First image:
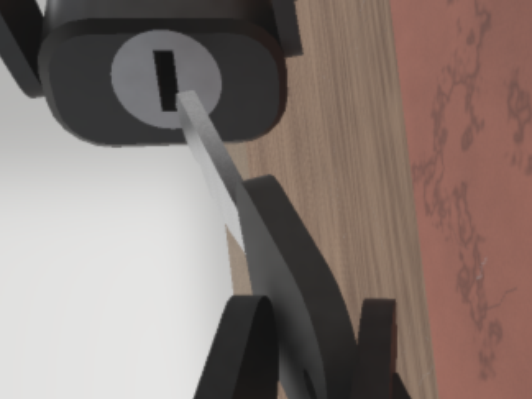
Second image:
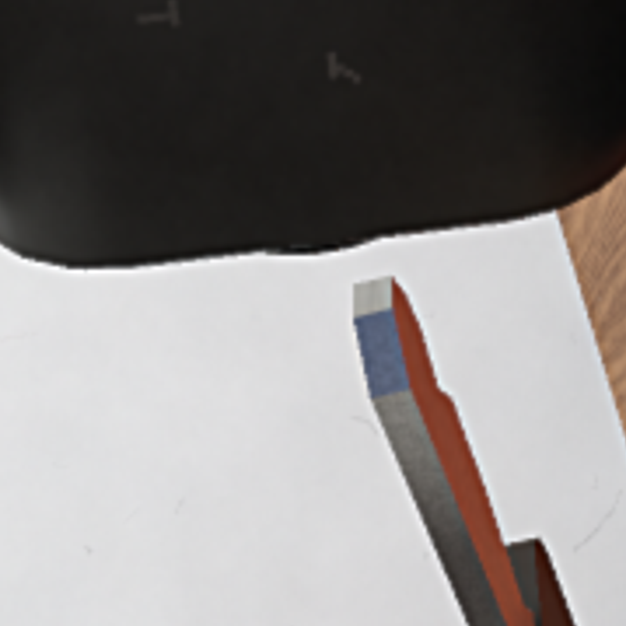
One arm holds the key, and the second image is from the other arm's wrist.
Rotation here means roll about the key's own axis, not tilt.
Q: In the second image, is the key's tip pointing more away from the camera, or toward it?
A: Toward
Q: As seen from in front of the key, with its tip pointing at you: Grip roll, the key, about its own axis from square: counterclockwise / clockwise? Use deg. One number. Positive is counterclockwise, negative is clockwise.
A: +1
